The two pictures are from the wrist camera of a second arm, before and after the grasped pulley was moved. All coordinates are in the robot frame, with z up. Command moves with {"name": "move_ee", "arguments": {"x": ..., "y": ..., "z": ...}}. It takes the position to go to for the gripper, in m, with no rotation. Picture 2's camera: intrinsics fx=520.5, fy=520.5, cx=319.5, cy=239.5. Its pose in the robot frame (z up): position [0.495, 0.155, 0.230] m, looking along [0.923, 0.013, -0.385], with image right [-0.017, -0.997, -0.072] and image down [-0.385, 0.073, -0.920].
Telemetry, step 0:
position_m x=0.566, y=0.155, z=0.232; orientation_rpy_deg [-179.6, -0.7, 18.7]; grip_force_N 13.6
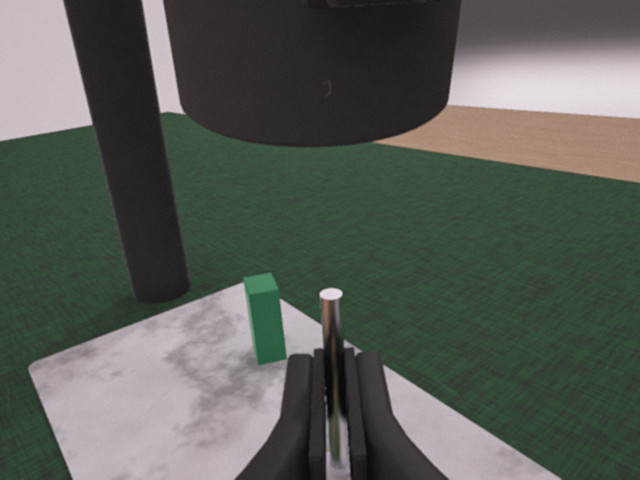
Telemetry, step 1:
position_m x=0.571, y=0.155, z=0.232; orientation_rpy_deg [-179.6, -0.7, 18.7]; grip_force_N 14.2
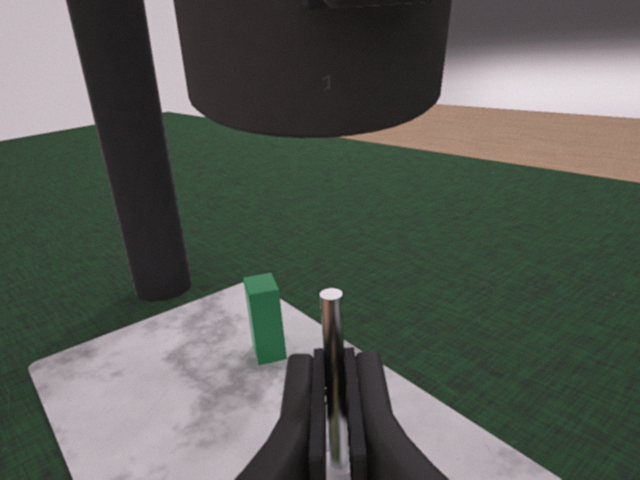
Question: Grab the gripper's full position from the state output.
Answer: x=0.571, y=0.155, z=0.232
